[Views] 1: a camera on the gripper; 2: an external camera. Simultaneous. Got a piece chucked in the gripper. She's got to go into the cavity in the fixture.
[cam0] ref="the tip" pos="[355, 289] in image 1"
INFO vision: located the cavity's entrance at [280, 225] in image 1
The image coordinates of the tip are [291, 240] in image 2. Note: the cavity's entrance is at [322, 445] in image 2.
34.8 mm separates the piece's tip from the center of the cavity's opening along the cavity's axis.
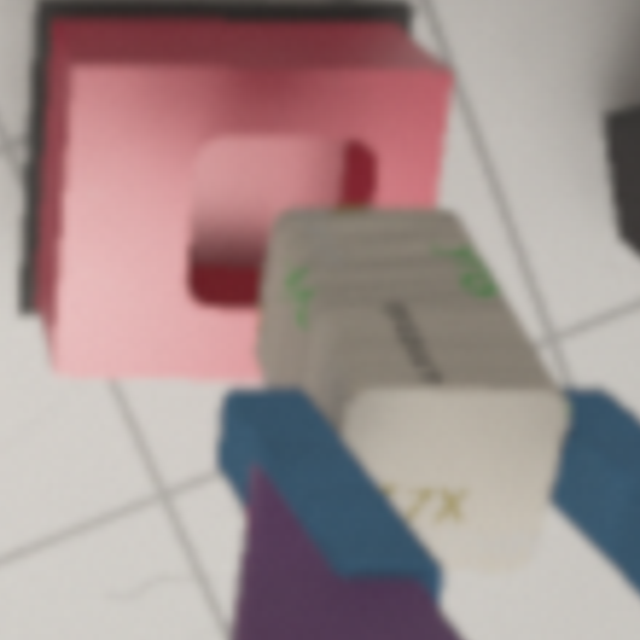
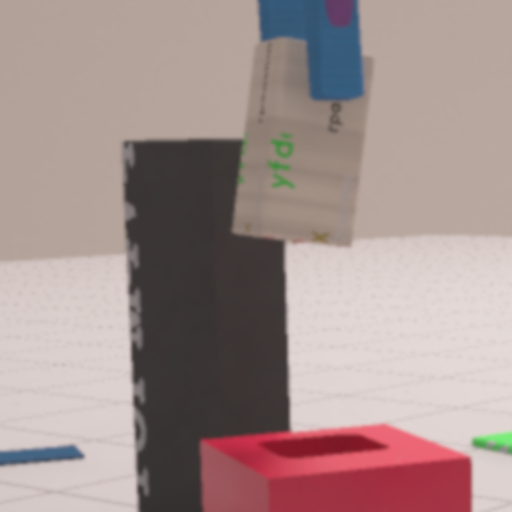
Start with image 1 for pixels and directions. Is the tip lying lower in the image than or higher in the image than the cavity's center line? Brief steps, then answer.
Tip at [355, 289], cavity at [280, 225]
Gap along the axis ≈ 34.8 mm
Pushed straight in, it lands at [281, 184]
Its miss has a component of 41.2 px toward the top of the picture
Scale that way ≈ 9.34 px/mm
Offset = 41.2 / 9.34 = 4.4 mm
Answer: Higher
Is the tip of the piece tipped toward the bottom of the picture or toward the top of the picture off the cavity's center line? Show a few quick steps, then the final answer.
Tip at [355, 289]
30 mm back along its center line: [438, 472]
If it were straight, that would be at [443, 415]
The difference has a component of 59.6 px toward the bottom of the picture
At about 12.45 px/mm, that's 59.6 / 12.45 = 4.8 mm
Its rear end leans asin(4.8 / 30) = 9° that way, so its tip points toward the top of the picture
Answer: Up
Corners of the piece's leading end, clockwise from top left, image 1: [273, 204], [465, 207], [433, 371], [250, 368]
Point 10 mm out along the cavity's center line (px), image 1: [299, 254]
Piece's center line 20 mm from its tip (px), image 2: [306, 119]
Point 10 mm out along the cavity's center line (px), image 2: [321, 387]
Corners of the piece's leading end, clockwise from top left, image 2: [229, 232], [258, 235], [355, 248], [322, 245]
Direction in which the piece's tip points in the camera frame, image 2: [-0.13, 0.99, 0.04]
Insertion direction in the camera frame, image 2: [0.00, 0.99, 0.13]
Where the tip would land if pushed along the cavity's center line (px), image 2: [298, 448]
